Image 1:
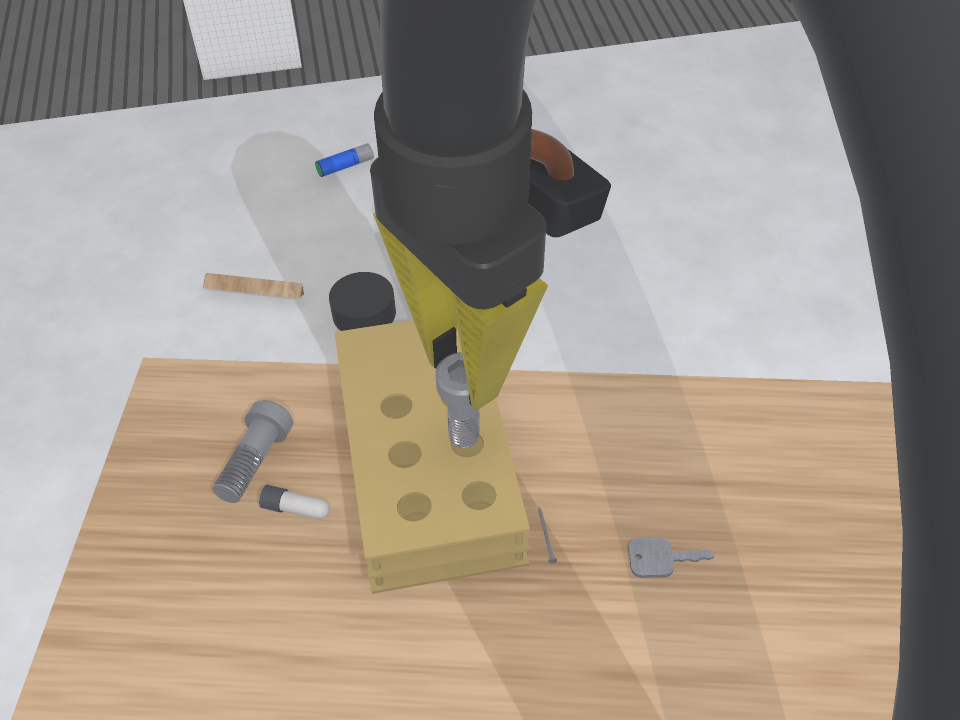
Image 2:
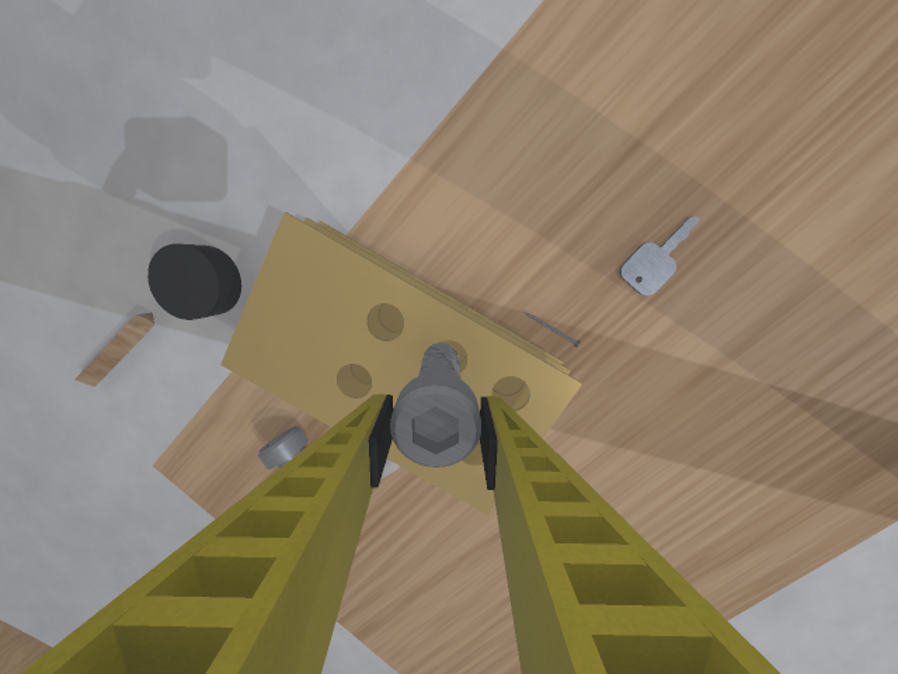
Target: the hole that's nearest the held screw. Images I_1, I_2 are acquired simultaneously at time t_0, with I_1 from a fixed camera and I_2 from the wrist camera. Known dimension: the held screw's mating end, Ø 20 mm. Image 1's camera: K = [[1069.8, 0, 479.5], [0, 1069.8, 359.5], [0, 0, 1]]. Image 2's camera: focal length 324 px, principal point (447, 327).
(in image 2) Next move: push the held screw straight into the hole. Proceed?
Not yet. Swing the held screw's back end 5 degrees to the left, pivoting on its tip. Shift the held screw 0.0037 m to the right. Then push it straight in.

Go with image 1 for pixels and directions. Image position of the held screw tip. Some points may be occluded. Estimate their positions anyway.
(464, 435)

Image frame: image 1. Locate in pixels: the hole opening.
(467, 443)

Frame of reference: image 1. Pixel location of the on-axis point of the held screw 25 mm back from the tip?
(463, 414)

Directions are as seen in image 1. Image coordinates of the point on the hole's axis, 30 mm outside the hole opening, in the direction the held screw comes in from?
(465, 414)

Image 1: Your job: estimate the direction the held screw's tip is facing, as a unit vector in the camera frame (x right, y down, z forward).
[0.01, 0.59, 0.81]

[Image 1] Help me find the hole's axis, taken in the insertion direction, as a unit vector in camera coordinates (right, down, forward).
[0.03, 0.66, 0.75]

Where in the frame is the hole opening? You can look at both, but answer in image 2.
(448, 358)

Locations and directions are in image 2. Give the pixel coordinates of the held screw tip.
(441, 359)

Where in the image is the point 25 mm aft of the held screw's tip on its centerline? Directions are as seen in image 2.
(439, 377)

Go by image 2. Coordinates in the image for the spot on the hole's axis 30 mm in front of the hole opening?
(442, 377)

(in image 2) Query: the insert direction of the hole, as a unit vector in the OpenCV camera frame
[0.09, -0.20, 0.98]

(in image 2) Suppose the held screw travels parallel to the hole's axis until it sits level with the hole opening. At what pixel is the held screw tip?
(441, 357)

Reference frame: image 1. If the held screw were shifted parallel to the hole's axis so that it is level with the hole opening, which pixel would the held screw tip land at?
(464, 439)

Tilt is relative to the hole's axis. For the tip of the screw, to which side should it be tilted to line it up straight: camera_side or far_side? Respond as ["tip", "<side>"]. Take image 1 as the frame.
["tip", "camera_side"]
